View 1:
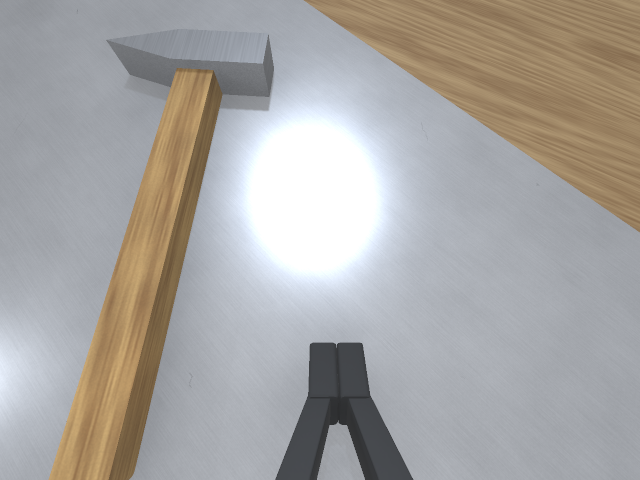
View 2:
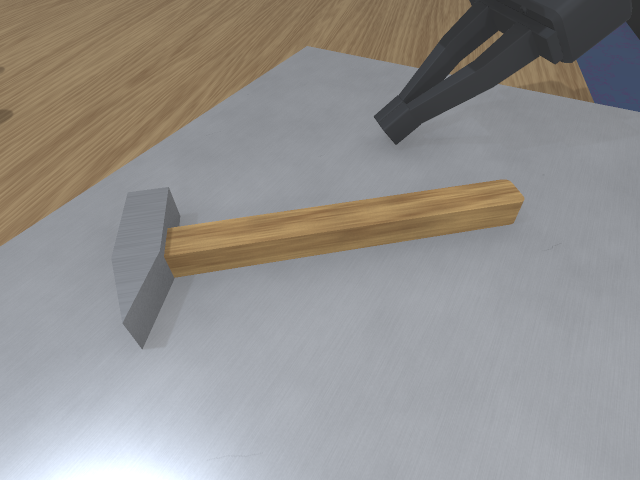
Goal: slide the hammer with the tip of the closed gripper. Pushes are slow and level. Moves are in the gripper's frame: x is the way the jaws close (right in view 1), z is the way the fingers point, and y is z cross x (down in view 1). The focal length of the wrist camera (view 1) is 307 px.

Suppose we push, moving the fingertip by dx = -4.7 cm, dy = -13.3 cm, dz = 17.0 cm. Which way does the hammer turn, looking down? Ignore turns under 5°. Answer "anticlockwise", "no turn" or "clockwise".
anticlockwise
